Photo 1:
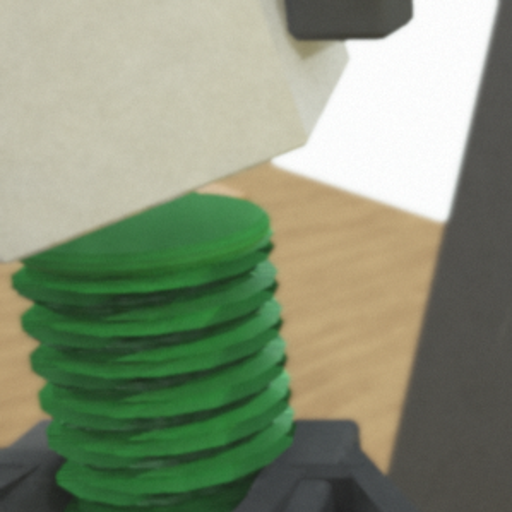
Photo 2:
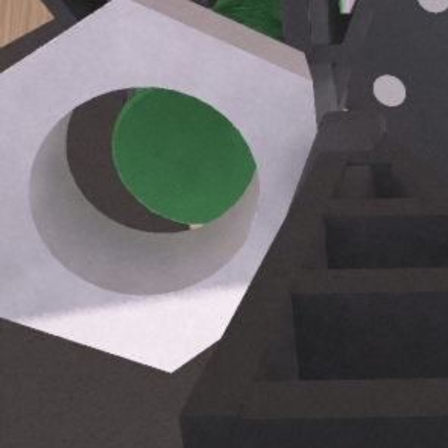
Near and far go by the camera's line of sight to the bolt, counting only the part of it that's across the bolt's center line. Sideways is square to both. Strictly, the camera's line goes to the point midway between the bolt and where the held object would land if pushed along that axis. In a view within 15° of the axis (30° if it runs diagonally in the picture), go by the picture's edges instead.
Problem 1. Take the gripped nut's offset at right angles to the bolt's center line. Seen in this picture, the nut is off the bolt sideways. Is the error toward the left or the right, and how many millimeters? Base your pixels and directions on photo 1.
Toward the left, 1 mm
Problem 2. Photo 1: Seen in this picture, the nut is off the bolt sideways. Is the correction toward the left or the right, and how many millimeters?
Toward the right, 1 mm
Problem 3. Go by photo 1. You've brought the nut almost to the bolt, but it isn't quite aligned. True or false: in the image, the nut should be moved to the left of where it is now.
False
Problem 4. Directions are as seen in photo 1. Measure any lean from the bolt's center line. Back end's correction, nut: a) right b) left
a
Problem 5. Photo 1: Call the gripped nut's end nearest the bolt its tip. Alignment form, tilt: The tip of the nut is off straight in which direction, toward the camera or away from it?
The tip is off straight by 3° away from the camera.
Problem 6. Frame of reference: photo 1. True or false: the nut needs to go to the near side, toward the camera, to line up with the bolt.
False
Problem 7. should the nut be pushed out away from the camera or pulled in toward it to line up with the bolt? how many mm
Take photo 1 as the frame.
pushed out away from the camera, 4 mm
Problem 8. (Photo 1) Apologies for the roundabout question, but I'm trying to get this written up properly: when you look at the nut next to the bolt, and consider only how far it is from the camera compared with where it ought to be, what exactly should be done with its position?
Move it farther from the camera
